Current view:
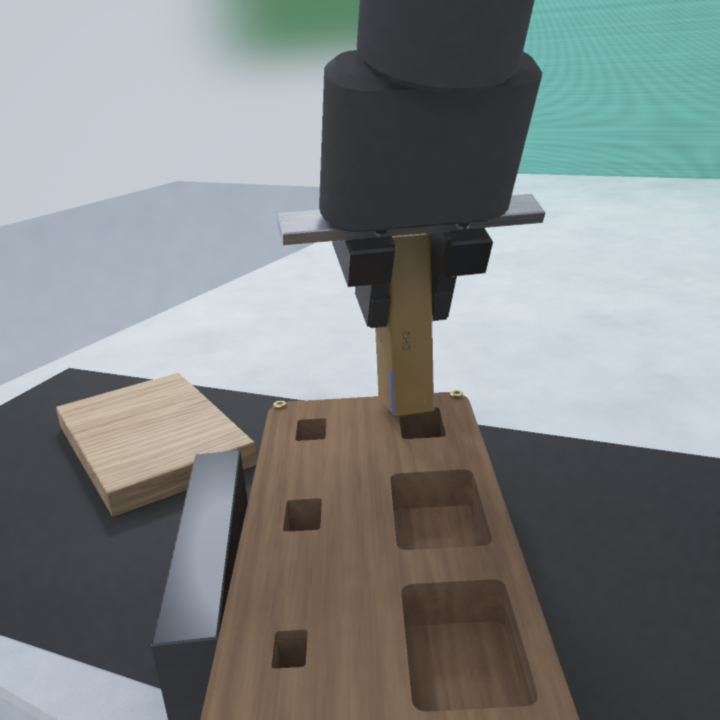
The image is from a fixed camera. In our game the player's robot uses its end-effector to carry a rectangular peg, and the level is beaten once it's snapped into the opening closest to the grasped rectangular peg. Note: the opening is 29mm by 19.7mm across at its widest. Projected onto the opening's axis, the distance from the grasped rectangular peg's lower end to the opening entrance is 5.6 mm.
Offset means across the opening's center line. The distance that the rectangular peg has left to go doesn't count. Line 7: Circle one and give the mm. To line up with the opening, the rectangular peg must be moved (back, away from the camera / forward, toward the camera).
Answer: Forward, toward the camera, 7.2 mm

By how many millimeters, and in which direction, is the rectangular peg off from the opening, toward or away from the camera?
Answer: 7.2 mm away from the camera

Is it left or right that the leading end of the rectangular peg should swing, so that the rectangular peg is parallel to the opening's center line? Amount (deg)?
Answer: 0°

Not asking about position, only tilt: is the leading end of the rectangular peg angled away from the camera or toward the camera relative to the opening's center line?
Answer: toward

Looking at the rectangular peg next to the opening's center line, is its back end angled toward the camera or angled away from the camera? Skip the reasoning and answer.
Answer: away

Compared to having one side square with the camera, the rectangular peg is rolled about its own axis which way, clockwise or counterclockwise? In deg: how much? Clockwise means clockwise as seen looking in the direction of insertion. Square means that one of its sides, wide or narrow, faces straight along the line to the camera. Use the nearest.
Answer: counterclockwise, 17°

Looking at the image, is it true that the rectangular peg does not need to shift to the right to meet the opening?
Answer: No

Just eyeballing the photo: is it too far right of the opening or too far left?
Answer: It's too far left.

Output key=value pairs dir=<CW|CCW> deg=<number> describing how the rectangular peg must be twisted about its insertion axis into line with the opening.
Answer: dir=CW deg=14

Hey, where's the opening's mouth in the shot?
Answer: [421, 422]

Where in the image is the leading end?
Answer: [405, 405]

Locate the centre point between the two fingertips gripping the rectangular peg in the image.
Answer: [401, 305]

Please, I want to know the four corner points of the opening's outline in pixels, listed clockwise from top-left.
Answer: [397, 409], [439, 406], [446, 436], [402, 439]

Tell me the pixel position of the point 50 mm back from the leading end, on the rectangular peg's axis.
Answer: [401, 300]

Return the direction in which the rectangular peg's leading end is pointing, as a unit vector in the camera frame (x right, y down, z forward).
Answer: [0.05, 0.95, 0.30]

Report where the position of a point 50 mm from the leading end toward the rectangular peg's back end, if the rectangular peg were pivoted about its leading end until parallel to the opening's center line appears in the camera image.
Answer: [401, 303]

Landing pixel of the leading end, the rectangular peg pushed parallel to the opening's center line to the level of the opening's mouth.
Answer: [405, 415]

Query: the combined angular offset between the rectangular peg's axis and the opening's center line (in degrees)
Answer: 6°
